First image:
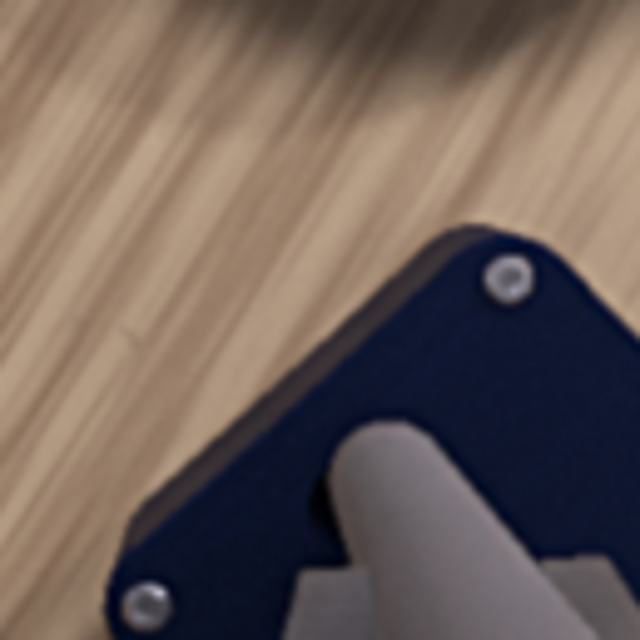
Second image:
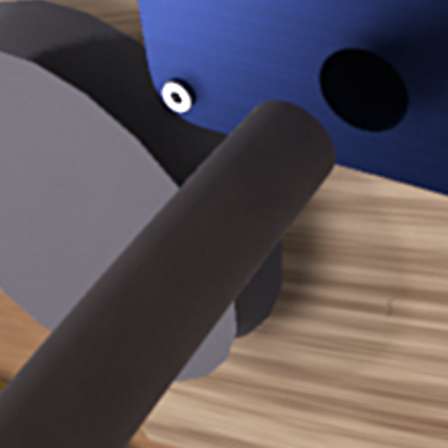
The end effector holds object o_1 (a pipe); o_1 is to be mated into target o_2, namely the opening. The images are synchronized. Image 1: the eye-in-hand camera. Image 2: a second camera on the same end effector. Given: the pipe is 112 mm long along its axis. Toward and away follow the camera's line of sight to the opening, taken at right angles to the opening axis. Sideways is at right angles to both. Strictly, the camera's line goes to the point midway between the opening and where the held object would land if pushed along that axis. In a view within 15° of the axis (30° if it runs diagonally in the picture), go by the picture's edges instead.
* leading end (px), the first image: [388, 479]
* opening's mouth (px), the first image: [363, 508]
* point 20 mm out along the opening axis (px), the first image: [375, 547]
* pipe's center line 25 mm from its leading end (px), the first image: [408, 517]
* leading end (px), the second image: [291, 142]
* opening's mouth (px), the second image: [363, 91]
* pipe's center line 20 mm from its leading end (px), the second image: [188, 265]
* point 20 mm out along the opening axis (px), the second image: [278, 197]
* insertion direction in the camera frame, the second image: [0.39, -0.61, 0.69]
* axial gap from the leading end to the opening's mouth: 9 mm
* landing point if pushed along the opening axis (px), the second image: [329, 97]
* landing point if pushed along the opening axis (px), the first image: [381, 463]
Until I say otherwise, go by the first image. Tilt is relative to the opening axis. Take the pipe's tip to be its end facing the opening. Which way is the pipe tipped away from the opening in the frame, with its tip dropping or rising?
dropping
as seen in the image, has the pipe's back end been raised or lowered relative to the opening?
it's been raised.
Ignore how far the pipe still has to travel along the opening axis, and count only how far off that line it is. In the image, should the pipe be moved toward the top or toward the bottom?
Bottom
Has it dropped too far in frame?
No
